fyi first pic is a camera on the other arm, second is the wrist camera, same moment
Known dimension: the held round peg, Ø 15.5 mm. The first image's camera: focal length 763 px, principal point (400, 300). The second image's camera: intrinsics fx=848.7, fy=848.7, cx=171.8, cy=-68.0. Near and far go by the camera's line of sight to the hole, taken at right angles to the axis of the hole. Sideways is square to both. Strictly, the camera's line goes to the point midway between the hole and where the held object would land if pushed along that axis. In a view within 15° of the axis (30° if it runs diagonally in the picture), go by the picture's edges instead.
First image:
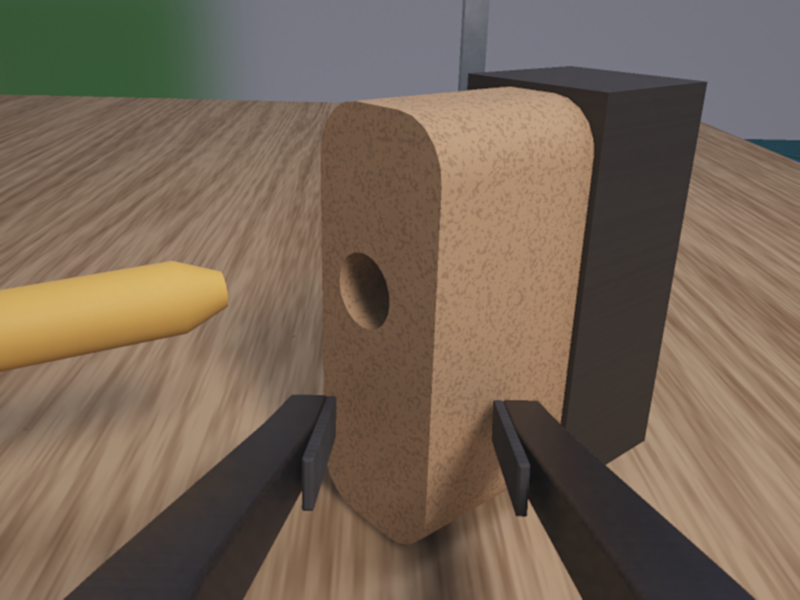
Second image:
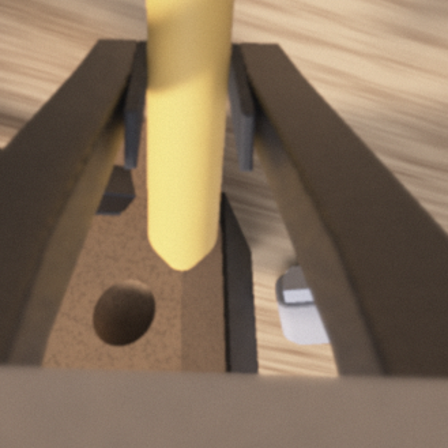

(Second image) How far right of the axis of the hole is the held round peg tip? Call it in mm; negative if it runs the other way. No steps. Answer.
19

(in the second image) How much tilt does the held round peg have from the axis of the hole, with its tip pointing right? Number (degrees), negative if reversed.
-16

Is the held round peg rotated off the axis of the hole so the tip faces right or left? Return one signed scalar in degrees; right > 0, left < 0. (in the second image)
-16

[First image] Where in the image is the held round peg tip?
(223, 289)

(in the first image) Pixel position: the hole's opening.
(363, 291)

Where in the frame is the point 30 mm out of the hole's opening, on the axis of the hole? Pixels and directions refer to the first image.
(238, 327)

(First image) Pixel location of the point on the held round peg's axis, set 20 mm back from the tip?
(125, 307)

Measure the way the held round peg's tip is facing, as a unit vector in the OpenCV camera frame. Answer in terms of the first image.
[0.91, -0.19, 0.36]

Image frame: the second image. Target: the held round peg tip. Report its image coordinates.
(182, 254)

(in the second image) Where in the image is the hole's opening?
(124, 312)

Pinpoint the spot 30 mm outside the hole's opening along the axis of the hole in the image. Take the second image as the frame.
(82, 252)

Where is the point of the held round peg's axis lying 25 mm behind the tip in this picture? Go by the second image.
(184, 187)

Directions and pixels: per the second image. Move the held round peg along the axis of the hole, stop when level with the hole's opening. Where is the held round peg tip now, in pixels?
(205, 297)

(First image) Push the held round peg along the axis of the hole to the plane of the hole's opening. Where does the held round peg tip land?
(306, 268)

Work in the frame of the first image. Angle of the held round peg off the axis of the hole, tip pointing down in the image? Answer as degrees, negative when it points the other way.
4

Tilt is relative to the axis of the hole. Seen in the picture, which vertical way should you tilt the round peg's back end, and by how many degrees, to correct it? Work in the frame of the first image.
Down, 4°

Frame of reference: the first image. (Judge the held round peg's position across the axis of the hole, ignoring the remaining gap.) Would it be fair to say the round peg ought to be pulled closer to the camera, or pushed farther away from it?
pulled
